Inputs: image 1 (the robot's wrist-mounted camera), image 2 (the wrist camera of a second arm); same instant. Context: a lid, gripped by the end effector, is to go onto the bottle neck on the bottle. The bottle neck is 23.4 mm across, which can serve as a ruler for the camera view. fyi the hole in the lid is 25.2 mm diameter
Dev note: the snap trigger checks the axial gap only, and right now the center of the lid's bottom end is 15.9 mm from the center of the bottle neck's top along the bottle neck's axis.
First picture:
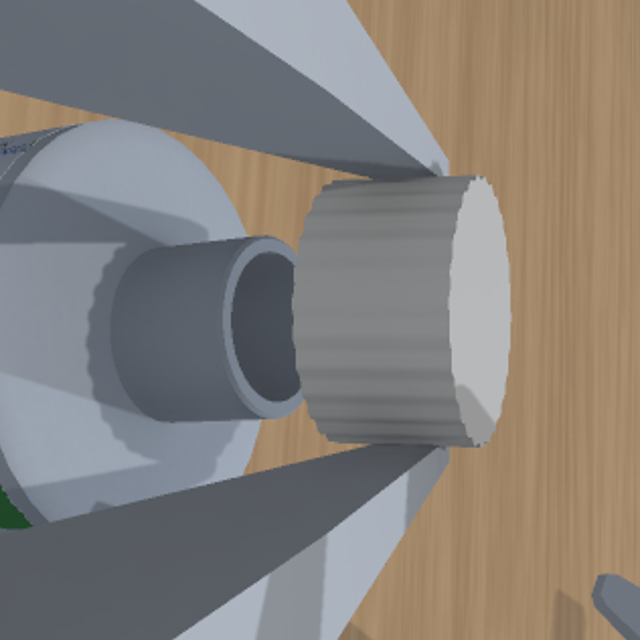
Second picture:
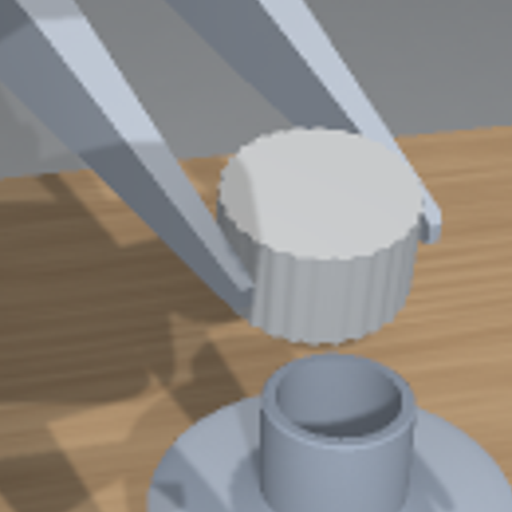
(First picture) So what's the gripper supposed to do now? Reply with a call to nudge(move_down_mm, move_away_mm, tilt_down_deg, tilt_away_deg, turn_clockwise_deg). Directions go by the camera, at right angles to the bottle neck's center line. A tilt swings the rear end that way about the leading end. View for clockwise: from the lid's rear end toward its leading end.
nudge(1.2, 10.5, -4, -10, 0)
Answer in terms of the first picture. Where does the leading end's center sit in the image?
[341, 311]
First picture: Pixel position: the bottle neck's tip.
[275, 326]
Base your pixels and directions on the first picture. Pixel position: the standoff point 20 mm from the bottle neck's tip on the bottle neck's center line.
[416, 315]
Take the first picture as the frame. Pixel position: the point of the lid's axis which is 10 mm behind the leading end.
[426, 311]
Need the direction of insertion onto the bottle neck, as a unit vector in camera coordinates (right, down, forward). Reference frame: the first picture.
[-0.89, 0.08, 0.44]
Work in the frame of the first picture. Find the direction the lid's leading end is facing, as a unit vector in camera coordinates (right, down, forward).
[-0.96, 0.01, 0.28]
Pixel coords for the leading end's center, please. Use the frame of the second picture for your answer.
[313, 273]
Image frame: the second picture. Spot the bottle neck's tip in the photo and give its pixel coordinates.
[338, 397]
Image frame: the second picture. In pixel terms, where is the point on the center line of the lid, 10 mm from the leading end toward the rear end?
[317, 223]
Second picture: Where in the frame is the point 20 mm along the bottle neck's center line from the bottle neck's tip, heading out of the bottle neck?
[345, 285]
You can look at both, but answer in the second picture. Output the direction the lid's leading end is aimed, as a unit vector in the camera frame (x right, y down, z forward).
[-0.03, 0.76, 0.65]
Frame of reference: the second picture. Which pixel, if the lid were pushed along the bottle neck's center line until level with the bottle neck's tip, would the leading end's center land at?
[308, 358]
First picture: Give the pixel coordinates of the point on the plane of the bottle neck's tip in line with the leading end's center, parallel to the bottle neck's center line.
[226, 320]
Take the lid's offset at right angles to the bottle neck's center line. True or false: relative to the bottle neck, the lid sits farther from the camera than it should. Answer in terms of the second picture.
True
